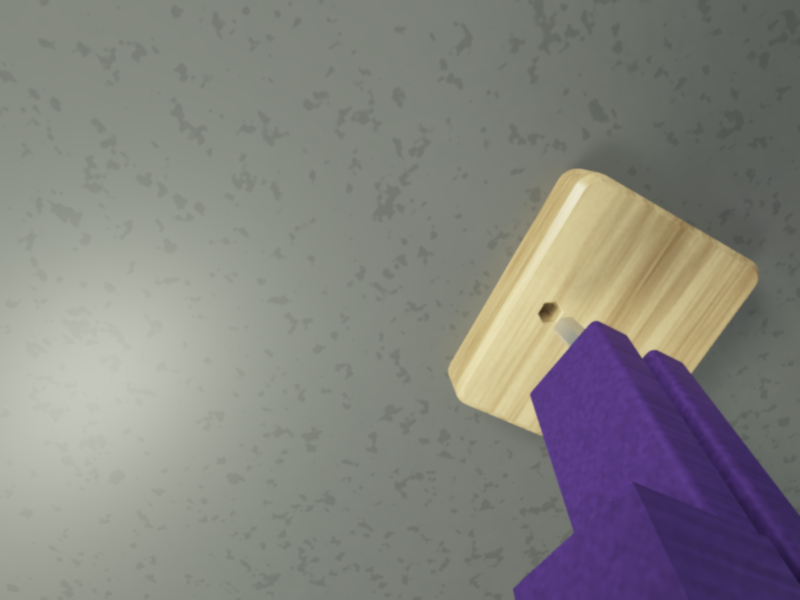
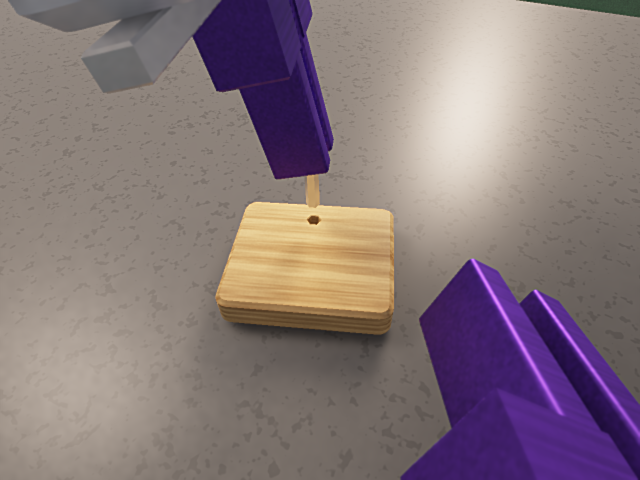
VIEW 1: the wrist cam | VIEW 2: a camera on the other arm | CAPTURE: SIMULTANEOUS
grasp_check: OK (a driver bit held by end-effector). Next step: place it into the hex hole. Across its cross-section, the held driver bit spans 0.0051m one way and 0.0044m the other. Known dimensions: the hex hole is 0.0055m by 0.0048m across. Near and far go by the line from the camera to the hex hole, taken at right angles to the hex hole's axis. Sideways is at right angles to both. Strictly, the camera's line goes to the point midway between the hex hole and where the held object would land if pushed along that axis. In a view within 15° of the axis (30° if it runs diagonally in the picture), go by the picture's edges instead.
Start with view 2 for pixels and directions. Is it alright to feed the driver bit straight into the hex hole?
Yes. It's lined up and straight, so slide it straight in.
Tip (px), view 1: [564, 326]
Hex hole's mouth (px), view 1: [550, 312]
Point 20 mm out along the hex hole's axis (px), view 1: [590, 350]
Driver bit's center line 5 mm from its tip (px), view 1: [574, 335]
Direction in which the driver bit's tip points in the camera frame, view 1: [-0.09, -0.33, 0.94]
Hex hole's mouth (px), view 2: [314, 219]
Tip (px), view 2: [313, 204]
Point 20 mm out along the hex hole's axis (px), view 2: [311, 179]
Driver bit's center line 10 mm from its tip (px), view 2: [311, 183]
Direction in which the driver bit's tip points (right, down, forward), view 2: [0.03, 0.68, 0.73]
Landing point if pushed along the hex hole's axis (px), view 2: [313, 219]
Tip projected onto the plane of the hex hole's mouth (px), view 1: [550, 312]
